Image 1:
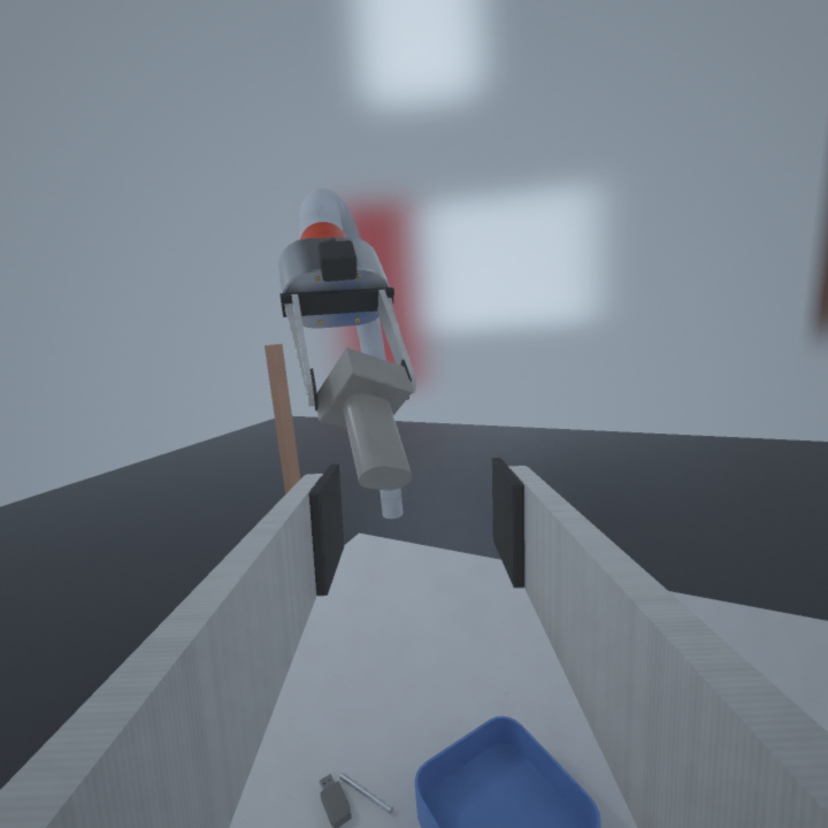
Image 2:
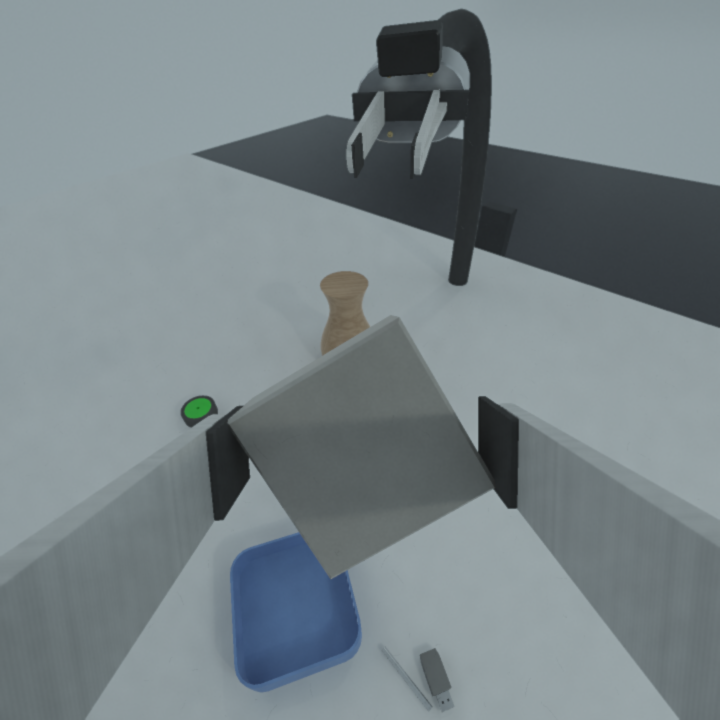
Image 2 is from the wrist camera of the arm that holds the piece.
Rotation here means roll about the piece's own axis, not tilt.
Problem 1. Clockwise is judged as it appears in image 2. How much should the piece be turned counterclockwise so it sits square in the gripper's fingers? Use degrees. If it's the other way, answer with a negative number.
-29
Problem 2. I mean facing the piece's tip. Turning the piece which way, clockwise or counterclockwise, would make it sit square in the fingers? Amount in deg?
counterclockwise, 29°
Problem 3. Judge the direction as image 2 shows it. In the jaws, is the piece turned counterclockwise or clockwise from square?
counterclockwise
